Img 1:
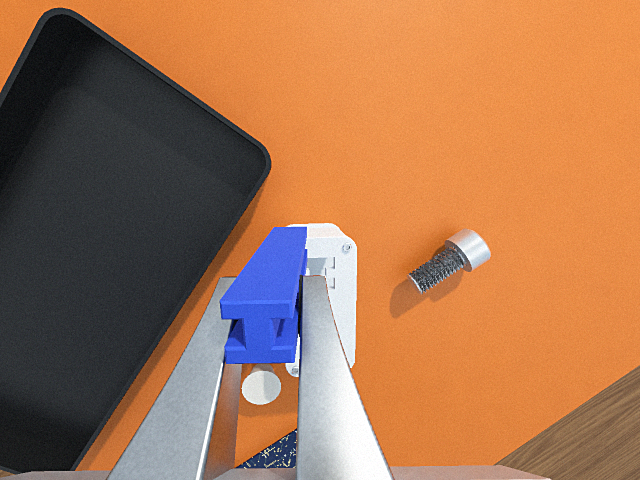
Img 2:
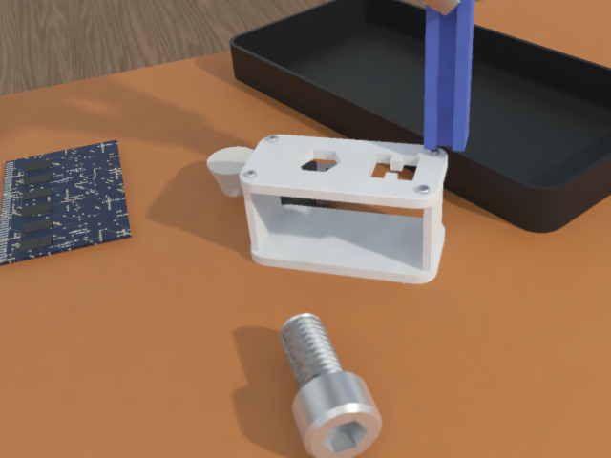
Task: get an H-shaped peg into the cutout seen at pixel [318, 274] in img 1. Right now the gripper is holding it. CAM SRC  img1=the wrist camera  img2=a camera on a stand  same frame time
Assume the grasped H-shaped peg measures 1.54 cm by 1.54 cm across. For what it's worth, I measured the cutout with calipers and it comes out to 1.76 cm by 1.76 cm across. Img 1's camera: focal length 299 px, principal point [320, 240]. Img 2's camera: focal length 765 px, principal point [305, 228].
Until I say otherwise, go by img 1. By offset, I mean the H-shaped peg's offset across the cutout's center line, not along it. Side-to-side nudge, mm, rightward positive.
7.6 mm
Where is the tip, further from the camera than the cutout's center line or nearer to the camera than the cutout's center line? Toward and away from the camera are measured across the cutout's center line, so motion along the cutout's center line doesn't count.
nearer
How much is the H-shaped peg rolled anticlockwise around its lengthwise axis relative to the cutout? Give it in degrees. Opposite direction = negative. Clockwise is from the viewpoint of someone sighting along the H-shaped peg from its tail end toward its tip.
0
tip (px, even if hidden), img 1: [291, 242]
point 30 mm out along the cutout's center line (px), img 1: [327, 298]
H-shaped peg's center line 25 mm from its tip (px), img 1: [285, 258]
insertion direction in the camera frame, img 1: [-0.14, -0.22, 0.97]
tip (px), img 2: [446, 143]
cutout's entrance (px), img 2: [393, 166]
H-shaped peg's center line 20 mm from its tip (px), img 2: [447, 94]
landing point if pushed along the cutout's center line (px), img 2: [446, 152]
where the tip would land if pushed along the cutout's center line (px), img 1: [290, 240]
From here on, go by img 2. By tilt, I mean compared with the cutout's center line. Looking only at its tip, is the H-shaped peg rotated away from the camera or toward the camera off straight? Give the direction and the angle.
Toward the camera, 8°
